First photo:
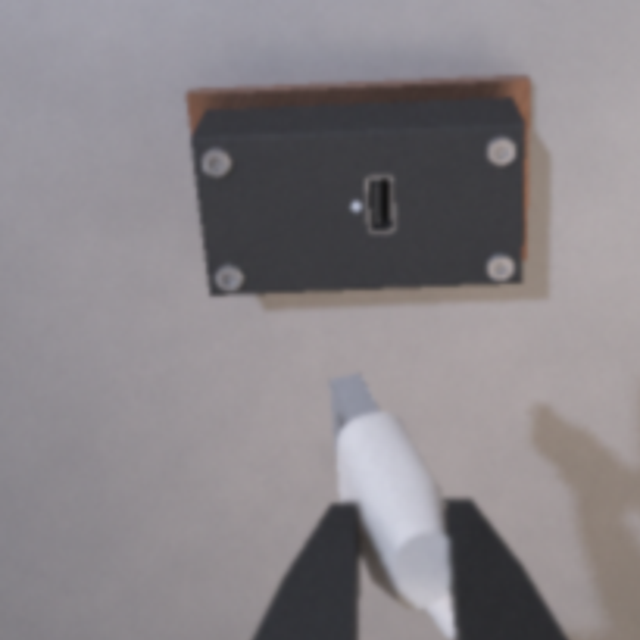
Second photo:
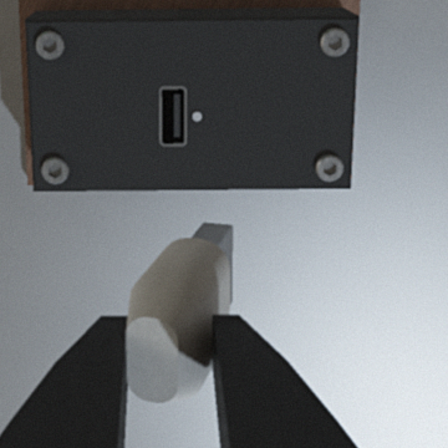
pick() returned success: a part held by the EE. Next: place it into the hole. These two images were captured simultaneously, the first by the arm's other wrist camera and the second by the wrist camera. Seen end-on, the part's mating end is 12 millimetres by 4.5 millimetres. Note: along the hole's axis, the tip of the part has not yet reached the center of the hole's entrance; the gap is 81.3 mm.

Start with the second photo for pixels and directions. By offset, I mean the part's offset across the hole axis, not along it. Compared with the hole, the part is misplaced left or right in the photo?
Right
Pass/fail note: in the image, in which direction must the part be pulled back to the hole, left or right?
Left
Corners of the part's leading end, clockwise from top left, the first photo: [328, 378], [360, 372], [364, 443], [334, 450]
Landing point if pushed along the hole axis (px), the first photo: [356, 188]
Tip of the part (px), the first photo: [347, 411]
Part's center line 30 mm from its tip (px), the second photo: [155, 355]
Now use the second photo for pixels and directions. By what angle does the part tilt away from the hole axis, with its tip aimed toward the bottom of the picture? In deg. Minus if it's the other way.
-1
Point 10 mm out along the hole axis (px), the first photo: [380, 223]
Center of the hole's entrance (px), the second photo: [173, 116]
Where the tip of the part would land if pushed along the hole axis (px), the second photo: [196, 134]
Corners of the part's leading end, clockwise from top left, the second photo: [202, 221], [233, 224], [232, 303], [202, 299]
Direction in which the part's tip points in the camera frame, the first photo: [-0.30, -0.33, 0.90]
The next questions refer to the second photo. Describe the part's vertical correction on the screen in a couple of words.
Move it up
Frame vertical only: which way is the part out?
Toward the bottom
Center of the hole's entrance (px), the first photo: [380, 204]
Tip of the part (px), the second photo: [217, 262]
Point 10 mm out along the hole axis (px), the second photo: [173, 126]
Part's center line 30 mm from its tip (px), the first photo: [419, 563]
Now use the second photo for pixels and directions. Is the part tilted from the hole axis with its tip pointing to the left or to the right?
Right
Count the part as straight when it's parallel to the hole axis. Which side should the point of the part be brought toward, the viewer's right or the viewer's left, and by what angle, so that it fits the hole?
The viewer's left, 17°
